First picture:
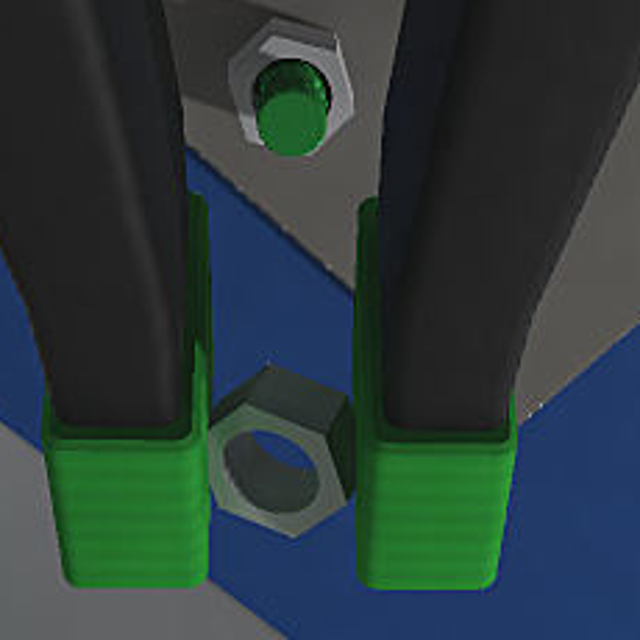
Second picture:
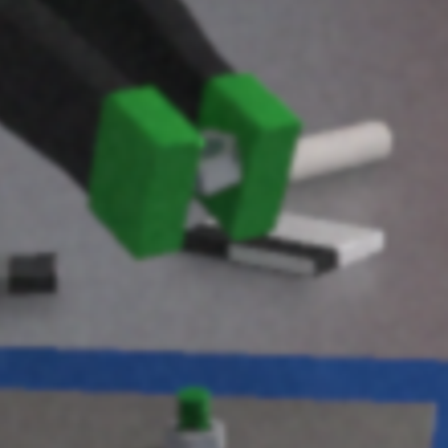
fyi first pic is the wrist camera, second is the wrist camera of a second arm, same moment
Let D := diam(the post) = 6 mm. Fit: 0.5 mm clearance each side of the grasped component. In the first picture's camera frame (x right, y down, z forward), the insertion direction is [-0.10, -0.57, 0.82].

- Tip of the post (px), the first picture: [291, 125]
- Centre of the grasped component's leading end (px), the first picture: [296, 428]
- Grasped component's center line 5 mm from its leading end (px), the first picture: [270, 471]
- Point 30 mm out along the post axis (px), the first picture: [292, 283]
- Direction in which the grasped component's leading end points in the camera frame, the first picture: [0.25, -0.64, 0.73]
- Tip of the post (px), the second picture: [192, 392]
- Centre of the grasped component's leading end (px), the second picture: [210, 176]
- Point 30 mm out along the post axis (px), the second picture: [188, 223]
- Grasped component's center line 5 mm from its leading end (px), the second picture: [203, 149]
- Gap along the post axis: 39.1 mm
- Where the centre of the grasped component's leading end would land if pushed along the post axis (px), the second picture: [215, 402]
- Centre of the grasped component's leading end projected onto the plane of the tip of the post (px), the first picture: [294, 198]
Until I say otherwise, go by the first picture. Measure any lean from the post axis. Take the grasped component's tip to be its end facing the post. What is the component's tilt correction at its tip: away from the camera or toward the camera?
The tip needs 8° away from the camera.
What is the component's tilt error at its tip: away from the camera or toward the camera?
The tip is off by 8° toward the camera.
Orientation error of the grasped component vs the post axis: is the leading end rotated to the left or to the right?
Right
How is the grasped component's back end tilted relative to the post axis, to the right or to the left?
Left
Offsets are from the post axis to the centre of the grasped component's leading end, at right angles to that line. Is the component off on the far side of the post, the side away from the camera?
Yes
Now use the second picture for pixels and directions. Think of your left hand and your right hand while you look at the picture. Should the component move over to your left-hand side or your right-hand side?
It should move over to the left-hand side.
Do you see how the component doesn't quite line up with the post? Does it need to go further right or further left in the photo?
It needs to go further left.
